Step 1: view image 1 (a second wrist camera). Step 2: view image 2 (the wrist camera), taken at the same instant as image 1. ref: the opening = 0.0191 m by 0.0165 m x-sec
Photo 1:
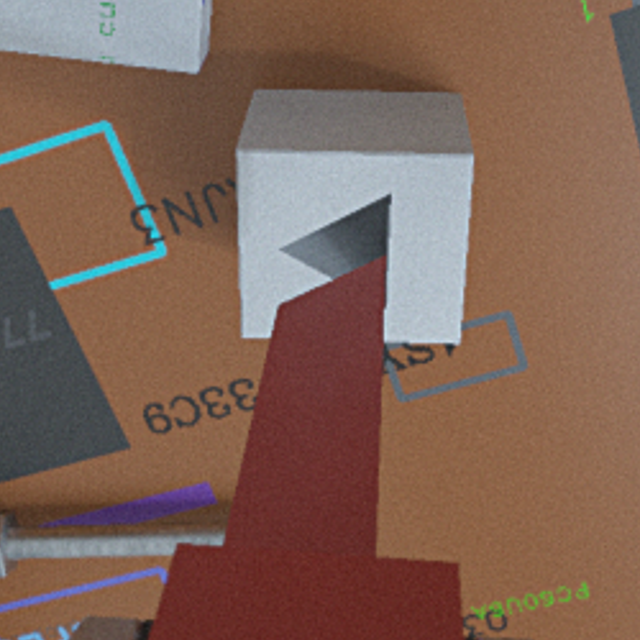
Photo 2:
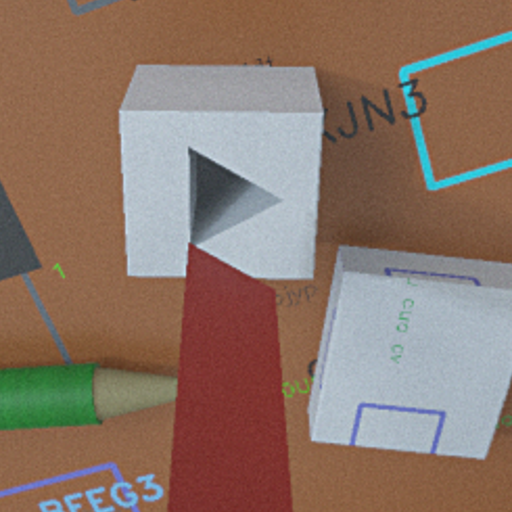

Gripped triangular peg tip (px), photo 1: (347, 308)
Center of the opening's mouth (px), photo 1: (352, 251)
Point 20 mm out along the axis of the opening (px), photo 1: (349, 314)
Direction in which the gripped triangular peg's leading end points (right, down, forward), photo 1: [0.07, -0.43, 0.90]
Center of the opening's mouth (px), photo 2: (220, 199)
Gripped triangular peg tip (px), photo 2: (216, 287)
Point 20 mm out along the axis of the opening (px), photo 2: (217, 249)
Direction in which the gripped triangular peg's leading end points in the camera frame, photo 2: [0.01, -0.55, 0.84]
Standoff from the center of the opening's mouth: 26 mm
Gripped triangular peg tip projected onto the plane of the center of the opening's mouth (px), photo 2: (221, 219)
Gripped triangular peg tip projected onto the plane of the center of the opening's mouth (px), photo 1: (351, 227)

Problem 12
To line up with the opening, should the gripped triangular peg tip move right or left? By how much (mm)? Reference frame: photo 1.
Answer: 0 mm

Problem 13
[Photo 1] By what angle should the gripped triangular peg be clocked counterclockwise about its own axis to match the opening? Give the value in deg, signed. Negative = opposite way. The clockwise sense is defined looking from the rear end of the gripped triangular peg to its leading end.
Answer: 2

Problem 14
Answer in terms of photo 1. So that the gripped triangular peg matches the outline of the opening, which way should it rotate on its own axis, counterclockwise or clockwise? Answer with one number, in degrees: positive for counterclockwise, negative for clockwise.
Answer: 2

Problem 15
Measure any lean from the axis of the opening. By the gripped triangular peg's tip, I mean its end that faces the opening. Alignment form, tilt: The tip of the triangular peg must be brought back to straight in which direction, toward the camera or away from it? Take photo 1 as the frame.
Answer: The tip must be brought back 2° toward the camera.

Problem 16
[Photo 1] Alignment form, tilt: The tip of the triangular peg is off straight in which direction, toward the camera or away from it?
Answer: The tip is off straight by 2° away from the camera.

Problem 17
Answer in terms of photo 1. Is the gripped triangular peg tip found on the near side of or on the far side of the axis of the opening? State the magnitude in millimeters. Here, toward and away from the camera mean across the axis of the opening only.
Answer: Near side, 4 mm

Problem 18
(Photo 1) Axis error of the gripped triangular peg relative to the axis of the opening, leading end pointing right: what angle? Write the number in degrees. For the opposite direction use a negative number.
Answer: 1
